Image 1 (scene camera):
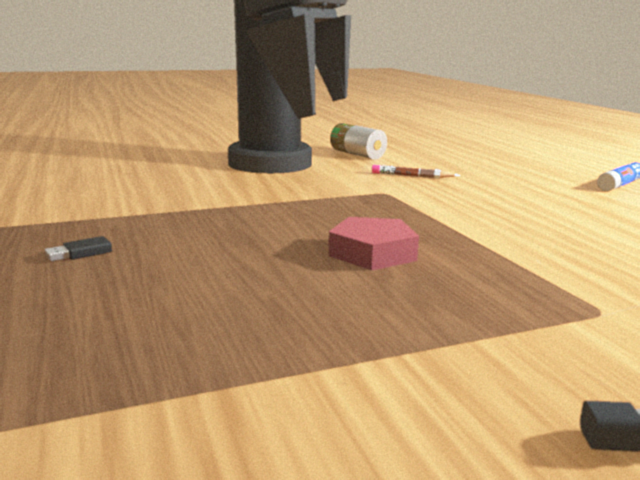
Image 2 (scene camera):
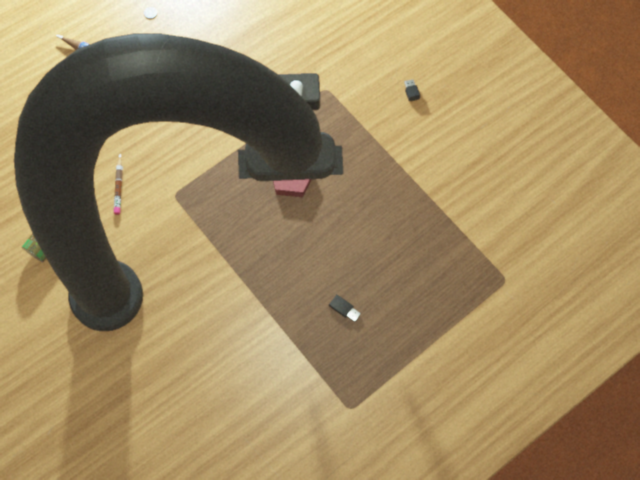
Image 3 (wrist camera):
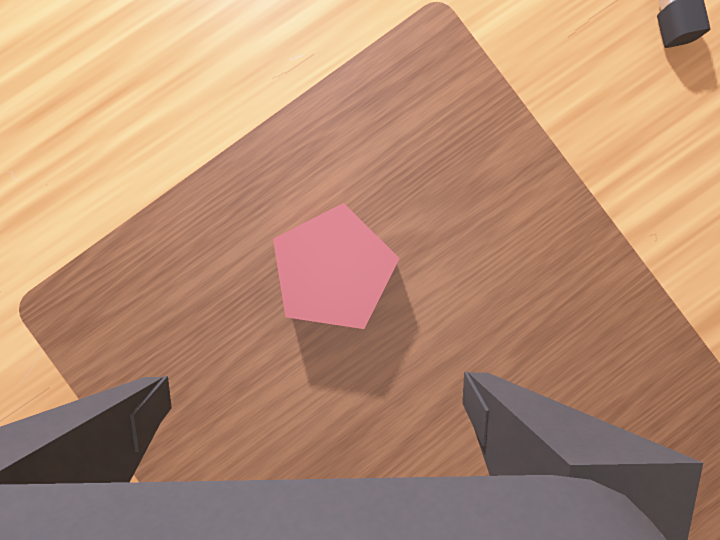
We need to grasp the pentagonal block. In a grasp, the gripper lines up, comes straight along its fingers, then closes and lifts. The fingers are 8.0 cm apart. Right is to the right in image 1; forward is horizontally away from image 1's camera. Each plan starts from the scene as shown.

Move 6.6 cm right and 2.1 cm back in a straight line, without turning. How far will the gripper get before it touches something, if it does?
All the way

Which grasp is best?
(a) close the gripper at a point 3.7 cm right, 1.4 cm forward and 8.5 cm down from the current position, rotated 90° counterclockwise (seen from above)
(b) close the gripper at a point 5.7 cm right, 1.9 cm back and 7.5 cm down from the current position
(a)

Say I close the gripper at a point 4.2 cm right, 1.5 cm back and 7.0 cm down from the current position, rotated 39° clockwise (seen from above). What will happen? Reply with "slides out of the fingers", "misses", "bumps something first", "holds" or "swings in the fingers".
misses
